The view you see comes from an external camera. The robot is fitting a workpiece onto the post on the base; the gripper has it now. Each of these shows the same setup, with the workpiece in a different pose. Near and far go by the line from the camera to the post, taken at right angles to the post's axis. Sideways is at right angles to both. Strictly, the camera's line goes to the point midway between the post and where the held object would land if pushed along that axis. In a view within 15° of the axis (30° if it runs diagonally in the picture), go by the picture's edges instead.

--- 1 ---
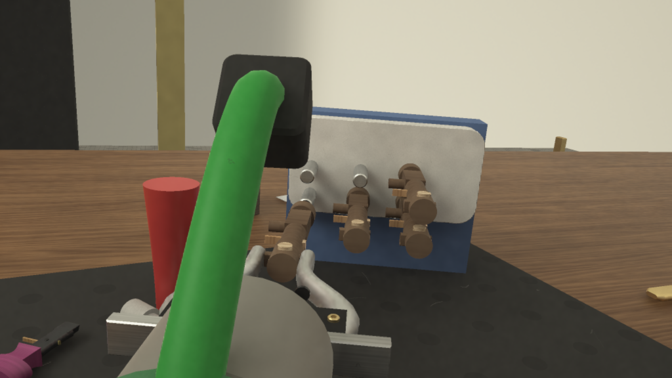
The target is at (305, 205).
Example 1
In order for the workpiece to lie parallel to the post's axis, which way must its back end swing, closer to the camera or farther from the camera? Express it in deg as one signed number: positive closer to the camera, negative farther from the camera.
0
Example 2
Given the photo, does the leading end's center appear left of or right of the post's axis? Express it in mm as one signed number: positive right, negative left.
0.2
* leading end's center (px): (302, 213)

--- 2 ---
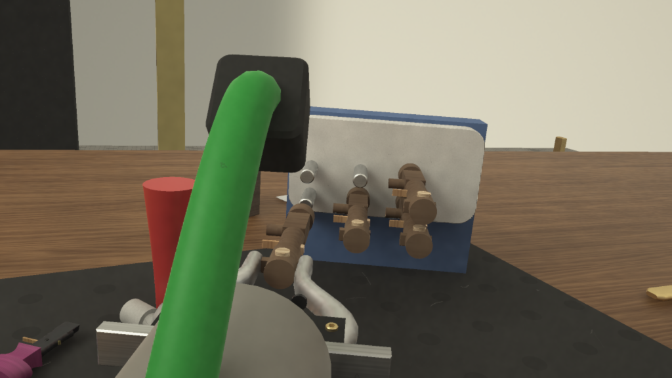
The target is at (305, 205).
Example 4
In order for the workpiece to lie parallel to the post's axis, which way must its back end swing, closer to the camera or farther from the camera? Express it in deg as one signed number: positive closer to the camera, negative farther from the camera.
0
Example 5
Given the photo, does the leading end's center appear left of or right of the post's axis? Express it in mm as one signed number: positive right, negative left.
0.0
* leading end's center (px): (301, 215)

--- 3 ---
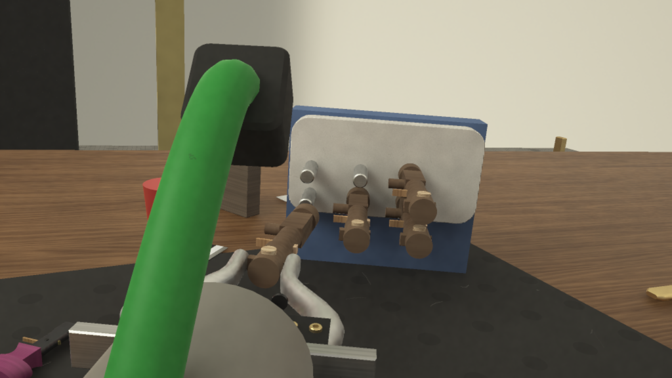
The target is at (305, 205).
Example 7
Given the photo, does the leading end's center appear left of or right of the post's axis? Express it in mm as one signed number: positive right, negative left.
2.6
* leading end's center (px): (306, 216)

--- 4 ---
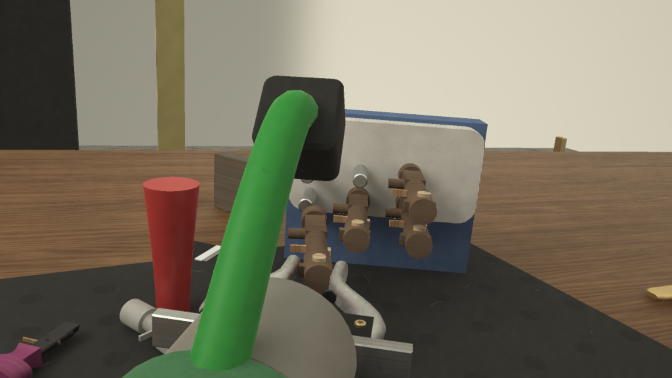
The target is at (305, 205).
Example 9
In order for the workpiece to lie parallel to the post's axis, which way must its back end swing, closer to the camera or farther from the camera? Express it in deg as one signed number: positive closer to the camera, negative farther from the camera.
0
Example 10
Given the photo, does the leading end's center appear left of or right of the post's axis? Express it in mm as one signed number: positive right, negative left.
7.4
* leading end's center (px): (313, 216)

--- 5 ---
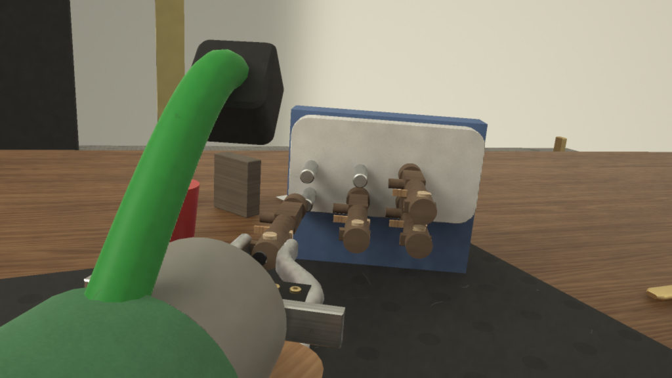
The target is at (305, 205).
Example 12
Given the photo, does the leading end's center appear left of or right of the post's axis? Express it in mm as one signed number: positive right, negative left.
-5.9
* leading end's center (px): (295, 205)

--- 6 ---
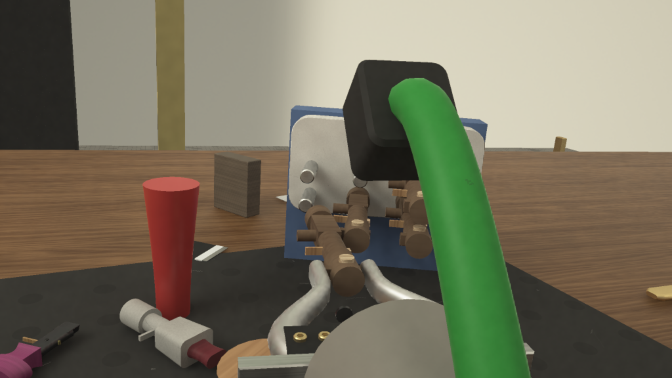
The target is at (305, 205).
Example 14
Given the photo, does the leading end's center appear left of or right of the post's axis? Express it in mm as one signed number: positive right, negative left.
9.6
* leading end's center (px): (318, 217)

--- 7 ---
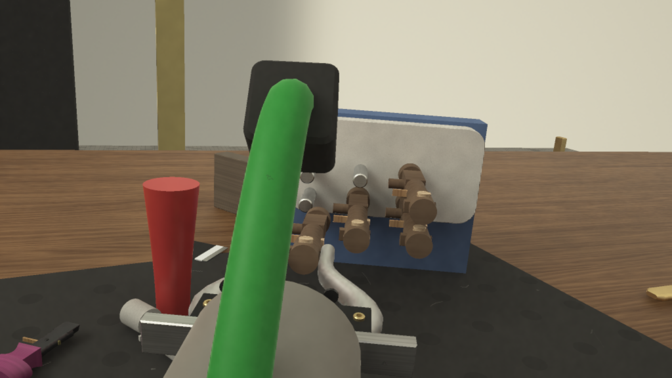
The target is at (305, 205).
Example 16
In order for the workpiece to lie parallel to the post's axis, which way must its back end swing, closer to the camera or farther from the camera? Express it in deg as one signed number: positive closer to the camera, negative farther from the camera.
-5
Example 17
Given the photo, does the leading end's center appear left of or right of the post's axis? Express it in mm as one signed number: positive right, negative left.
10.1
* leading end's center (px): (318, 219)
